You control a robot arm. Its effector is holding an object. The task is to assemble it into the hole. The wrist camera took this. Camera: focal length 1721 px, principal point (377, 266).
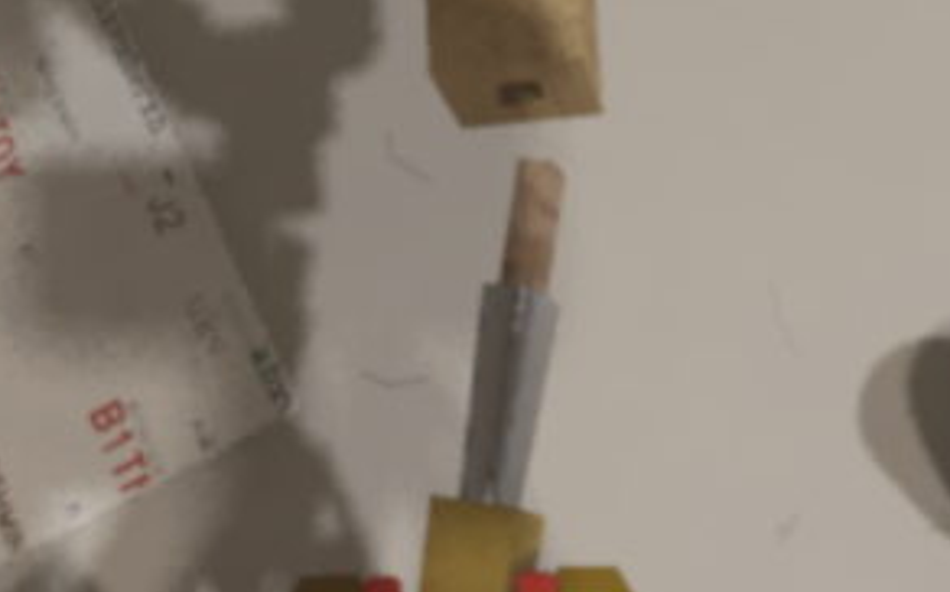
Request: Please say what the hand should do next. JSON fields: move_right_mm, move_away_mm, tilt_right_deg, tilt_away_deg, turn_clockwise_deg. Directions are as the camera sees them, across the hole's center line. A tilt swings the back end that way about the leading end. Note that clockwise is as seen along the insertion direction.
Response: {"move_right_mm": -1.2, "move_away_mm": -7.7, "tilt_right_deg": 12, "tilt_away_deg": -3, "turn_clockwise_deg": 7}
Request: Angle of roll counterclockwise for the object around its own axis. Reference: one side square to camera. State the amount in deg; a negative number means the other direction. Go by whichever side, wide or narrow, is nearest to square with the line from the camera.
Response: 17
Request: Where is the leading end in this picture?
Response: (542, 166)
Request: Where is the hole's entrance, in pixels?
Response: (519, 94)
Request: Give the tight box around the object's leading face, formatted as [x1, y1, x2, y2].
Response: [518, 157, 565, 174]
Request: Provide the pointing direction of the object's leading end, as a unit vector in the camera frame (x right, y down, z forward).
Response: [0.17, -0.97, 0.17]
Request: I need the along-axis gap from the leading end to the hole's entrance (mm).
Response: 2.2 mm
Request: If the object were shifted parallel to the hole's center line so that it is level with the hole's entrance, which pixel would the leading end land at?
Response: (540, 134)
